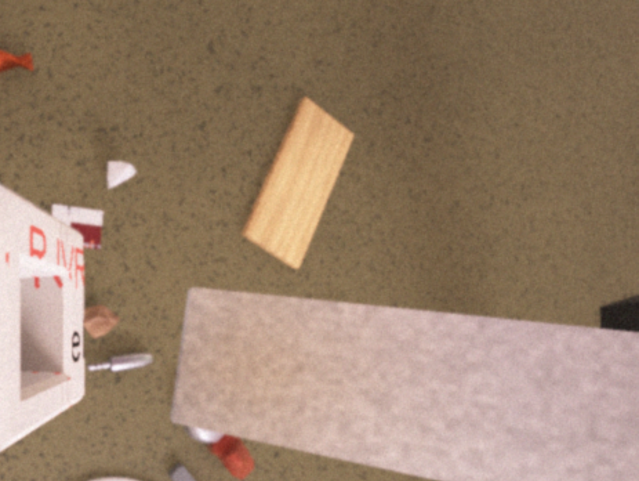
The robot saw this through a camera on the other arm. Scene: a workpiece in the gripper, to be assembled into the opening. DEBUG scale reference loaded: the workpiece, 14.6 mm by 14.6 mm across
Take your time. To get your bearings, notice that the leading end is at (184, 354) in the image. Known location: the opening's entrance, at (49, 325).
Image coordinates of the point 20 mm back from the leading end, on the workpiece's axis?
(372, 384)
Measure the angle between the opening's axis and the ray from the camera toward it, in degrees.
66
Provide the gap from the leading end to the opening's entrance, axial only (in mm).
17.8
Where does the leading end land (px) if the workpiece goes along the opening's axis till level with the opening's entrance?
(52, 351)
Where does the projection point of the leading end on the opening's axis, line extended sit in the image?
(183, 325)
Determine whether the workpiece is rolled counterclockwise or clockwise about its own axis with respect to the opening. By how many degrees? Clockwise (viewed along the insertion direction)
7 degrees clockwise
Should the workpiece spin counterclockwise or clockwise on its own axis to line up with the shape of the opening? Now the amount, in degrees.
7 degrees counterclockwise
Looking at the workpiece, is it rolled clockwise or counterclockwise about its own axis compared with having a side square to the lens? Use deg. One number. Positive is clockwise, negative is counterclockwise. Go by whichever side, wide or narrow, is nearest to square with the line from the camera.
0
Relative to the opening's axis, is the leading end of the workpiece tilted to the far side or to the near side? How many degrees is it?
0 degrees
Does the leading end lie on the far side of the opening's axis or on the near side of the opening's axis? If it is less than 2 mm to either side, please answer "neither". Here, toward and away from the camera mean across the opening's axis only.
neither
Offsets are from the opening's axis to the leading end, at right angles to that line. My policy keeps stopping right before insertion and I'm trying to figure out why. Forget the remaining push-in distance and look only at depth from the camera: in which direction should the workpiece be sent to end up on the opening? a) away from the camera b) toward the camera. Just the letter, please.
b
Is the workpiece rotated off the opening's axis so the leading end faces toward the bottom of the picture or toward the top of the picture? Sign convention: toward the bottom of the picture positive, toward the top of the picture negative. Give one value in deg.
-8
